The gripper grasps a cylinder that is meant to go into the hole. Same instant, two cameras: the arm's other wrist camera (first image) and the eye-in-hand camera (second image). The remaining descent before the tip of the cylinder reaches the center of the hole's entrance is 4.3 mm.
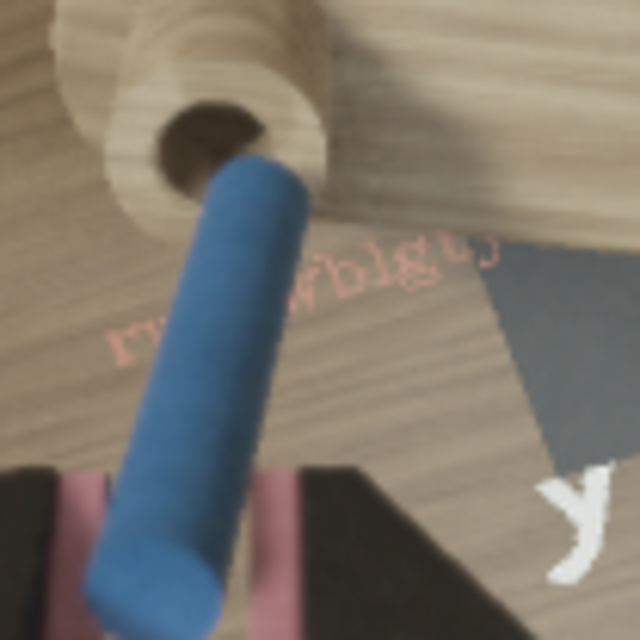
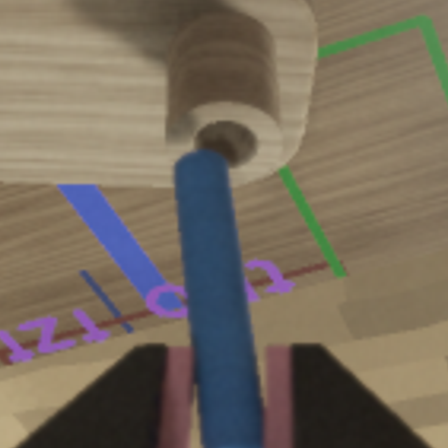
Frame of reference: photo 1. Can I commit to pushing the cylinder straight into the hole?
Not yet. Tilt the cylinder's rear end 5 deg right, pivoting on its tip. Move the cylinder 3 mm left. Then guide it straight in.
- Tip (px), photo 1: x=258, y=203
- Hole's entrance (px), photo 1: x=216, y=158
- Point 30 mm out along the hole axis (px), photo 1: x=180, y=445
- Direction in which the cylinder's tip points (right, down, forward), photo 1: [0.16, -0.44, 0.88]
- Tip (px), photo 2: x=200, y=169
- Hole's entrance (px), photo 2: x=224, y=145
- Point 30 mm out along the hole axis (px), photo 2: x=230, y=370
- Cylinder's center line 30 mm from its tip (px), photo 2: x=230, y=403
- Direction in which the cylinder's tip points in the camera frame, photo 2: [-0.10, -0.71, 0.69]
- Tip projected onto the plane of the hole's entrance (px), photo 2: x=200, y=141
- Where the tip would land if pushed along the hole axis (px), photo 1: x=261, y=169

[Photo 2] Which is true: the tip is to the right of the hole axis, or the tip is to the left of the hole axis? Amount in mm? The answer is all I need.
Left, 3 mm
